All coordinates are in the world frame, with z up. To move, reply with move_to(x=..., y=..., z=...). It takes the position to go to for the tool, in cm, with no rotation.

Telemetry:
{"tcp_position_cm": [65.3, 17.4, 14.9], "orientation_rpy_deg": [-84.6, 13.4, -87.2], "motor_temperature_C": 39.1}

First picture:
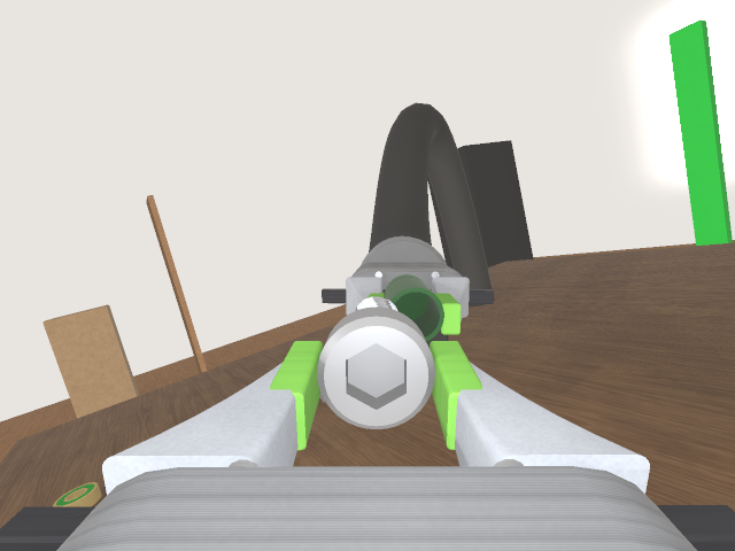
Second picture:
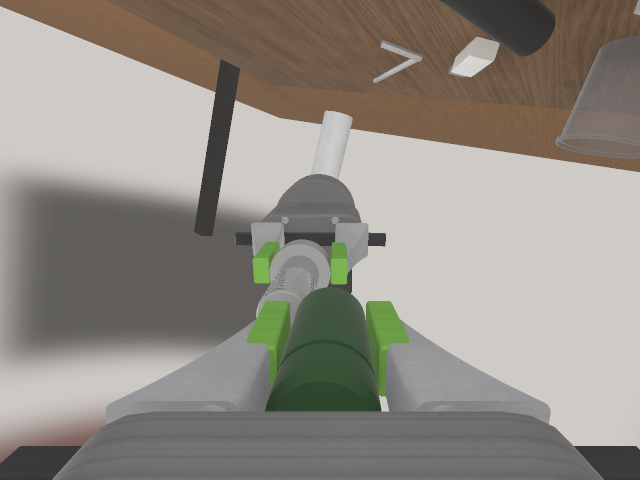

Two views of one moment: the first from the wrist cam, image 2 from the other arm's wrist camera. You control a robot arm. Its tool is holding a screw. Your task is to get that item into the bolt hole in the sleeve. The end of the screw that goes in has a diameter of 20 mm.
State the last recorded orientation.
[-84.6, 13.4, -87.2]
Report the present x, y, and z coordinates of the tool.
[65.3, 17.4, 14.9]
